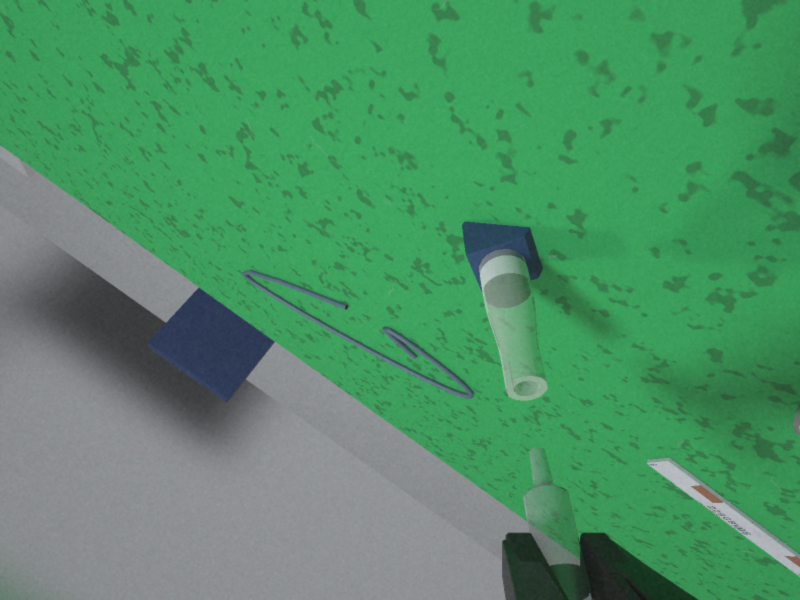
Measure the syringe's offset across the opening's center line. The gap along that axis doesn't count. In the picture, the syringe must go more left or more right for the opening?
More right
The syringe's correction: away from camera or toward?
Toward the camera.
